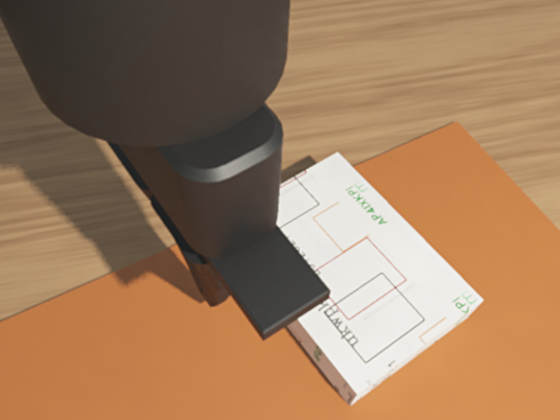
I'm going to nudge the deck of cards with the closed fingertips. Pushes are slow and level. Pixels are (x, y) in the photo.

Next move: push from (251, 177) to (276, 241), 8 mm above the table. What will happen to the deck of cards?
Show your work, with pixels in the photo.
In the photo, it goes mostly down.
The center of mass is at (343, 269).
The push's line passes left of the center of mass.
Pushing down, left of the center of mass, turns it counterclockwise.
Answer: It slides, and turns counterclockwise by about 15° (seen from above).
